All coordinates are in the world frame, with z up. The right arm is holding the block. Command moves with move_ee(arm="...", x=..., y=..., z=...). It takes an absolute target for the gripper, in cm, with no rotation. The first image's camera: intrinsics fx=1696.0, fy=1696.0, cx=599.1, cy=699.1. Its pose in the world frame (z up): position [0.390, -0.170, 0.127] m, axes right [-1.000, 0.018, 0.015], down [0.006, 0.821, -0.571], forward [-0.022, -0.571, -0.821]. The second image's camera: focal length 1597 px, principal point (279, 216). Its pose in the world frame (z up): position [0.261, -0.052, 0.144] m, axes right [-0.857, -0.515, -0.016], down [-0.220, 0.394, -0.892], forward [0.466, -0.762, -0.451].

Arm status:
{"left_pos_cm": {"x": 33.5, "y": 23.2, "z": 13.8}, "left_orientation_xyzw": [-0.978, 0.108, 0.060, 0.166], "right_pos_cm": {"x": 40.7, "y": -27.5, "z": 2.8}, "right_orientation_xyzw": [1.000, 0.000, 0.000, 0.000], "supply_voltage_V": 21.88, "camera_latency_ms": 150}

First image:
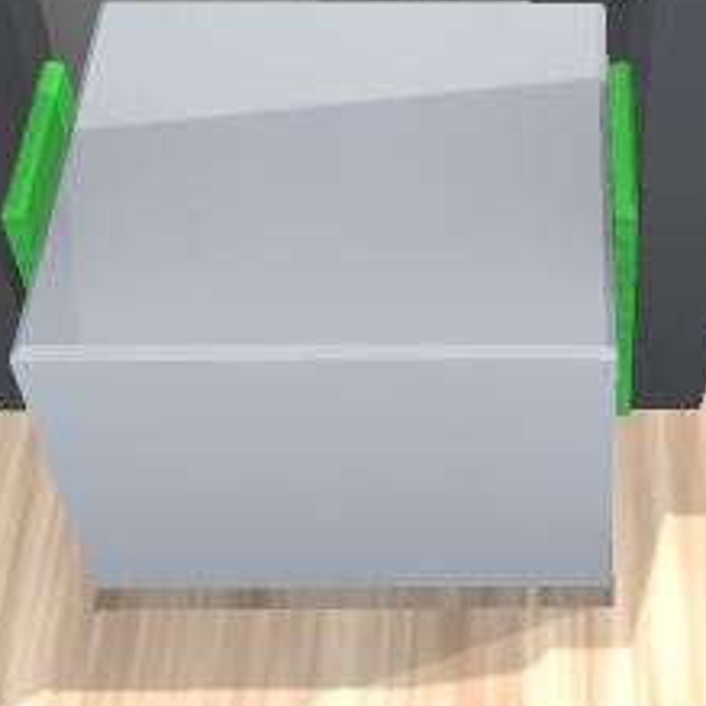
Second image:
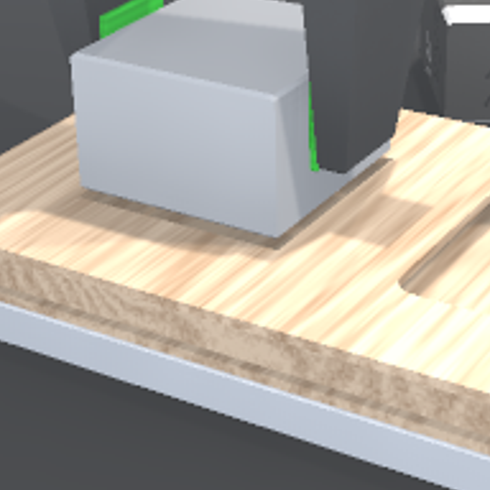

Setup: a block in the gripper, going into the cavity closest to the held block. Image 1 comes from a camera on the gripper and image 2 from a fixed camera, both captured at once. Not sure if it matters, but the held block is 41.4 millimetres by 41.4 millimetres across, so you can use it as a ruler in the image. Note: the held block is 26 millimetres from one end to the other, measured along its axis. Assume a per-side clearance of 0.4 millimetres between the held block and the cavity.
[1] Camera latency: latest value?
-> 150 ms
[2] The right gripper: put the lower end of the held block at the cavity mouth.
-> move_ee(arm="right", x=40.7, y=-27.5, z=2.7)
